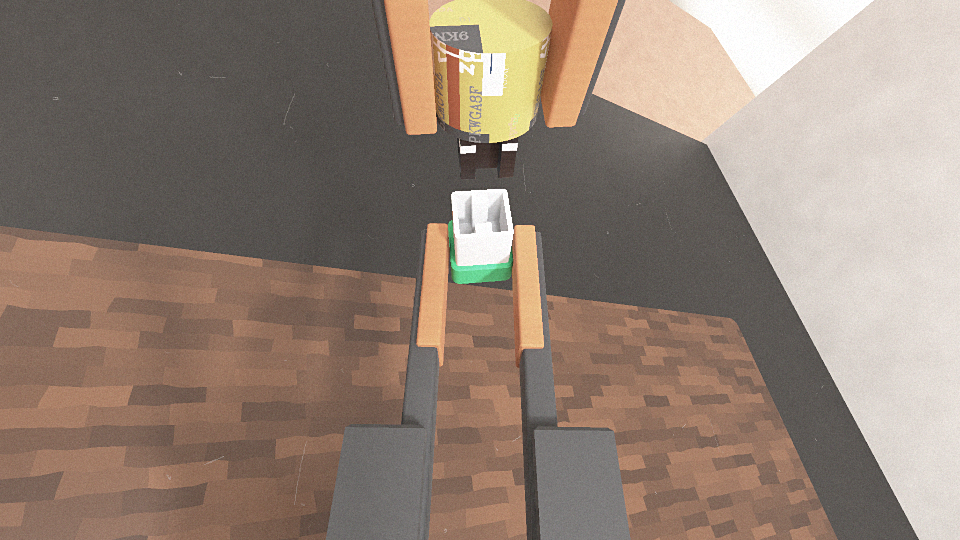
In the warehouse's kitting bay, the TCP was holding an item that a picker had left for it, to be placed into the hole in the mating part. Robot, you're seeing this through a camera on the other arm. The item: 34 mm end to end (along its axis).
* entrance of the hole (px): (481, 212)
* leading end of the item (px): (484, 159)
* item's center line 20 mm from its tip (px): (487, 90)
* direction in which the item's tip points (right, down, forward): [-0.02, 0.48, 0.87]
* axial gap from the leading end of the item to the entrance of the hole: 21 mm
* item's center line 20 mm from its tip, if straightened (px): (487, 90)
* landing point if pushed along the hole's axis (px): (481, 211)
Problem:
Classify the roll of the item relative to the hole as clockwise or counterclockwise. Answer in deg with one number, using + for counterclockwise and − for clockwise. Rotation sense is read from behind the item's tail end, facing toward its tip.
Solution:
0.0
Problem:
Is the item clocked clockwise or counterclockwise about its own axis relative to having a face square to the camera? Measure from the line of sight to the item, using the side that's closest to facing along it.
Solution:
counterclockwise
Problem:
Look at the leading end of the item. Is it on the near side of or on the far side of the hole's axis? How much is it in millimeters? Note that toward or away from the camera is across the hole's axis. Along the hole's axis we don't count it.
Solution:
1 mm to the far side
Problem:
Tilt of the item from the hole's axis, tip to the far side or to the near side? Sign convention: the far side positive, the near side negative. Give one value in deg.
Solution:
0.0
